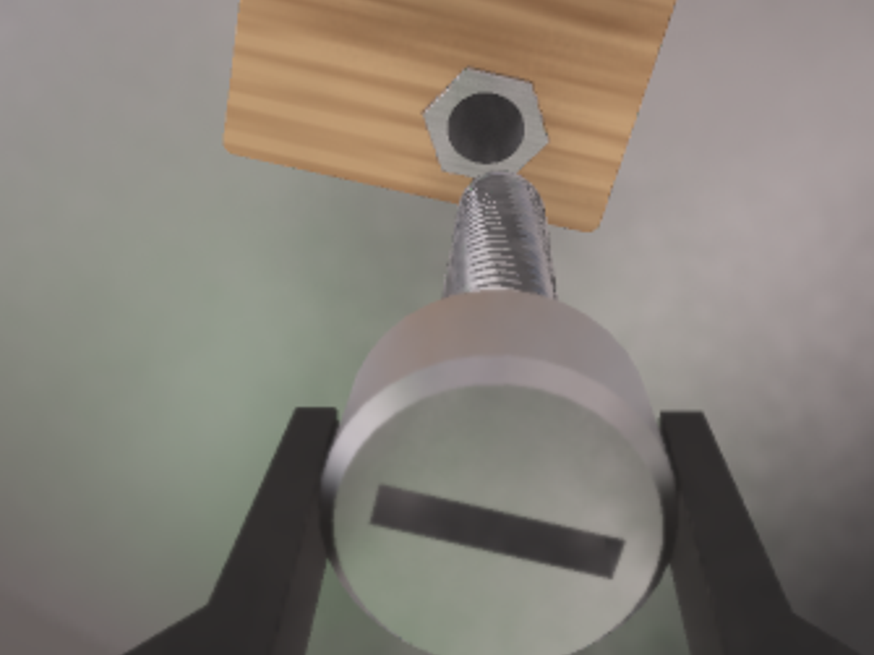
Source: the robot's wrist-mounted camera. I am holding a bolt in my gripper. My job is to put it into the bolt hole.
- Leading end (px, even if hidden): [501, 210]
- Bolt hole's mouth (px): [485, 129]
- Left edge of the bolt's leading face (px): [461, 210]
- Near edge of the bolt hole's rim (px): [486, 92]
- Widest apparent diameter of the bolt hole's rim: 78 px
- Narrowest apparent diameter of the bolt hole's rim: 71 px
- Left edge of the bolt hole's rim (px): [447, 128]
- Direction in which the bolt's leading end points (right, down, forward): [0.03, -0.23, 0.97]
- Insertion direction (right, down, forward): [0.02, -0.40, 0.92]
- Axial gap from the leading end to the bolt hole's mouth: 31.2 mm
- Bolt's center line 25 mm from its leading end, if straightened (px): [501, 271]
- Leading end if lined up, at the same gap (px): [483, 182]
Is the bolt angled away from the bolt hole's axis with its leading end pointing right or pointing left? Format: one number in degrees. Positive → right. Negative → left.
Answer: +1
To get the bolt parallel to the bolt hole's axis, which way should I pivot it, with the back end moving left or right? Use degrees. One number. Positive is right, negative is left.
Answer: +1
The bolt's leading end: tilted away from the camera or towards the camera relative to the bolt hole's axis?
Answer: Away
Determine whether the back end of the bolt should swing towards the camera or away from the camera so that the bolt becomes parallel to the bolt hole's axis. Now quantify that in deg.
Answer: 10° away
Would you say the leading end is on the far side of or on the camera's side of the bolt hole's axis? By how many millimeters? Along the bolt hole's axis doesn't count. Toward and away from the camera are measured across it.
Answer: 7.1 mm to the far side
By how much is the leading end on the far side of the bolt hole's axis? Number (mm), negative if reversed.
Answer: +7.1
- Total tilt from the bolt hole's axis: 10°
